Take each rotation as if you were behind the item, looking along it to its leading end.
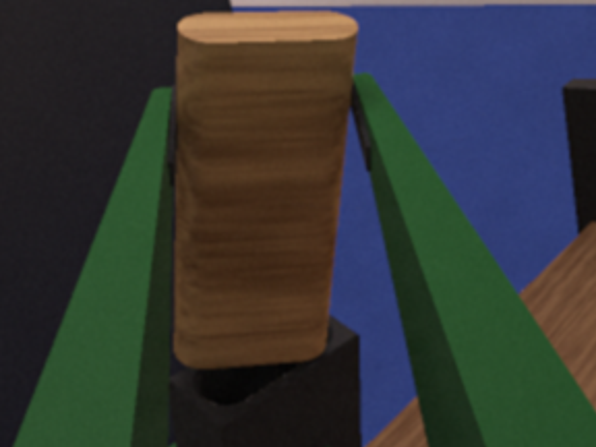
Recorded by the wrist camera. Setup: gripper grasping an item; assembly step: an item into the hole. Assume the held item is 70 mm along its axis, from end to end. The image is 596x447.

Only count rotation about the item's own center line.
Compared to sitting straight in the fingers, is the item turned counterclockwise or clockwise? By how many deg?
Counterclockwise, 7°
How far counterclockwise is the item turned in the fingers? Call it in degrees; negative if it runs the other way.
7
